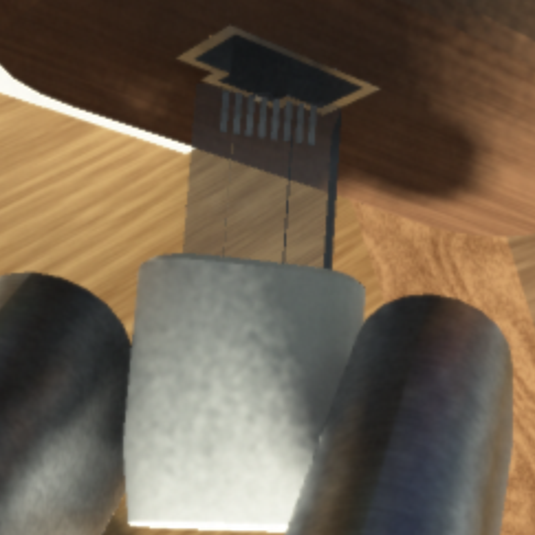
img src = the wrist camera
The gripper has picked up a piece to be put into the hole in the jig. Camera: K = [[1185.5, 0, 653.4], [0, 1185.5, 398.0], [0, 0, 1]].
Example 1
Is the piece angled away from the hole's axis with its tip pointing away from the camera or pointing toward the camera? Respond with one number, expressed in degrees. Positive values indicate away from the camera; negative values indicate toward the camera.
-1

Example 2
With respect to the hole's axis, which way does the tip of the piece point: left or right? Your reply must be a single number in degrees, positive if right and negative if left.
-2

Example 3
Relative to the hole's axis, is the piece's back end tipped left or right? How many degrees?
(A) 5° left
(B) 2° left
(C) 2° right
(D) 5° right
C

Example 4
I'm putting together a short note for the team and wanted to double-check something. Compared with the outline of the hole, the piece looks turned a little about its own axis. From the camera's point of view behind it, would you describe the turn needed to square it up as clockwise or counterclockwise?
Clockwise

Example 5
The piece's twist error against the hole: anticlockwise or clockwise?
The twist error is anticlockwise.

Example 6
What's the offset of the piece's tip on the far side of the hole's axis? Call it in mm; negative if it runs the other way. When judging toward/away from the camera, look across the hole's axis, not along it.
3

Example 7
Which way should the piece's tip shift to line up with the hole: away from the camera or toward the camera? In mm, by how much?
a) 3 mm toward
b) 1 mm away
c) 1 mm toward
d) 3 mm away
a
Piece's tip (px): (267, 107)
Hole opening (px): (280, 73)
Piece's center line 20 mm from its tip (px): (251, 334)
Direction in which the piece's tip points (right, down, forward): [0.01, -0.99, 0.16]
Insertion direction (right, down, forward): [0.04, -0.98, 0.19]
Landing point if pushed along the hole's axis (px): (269, 85)
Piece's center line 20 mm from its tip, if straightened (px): (242, 333)
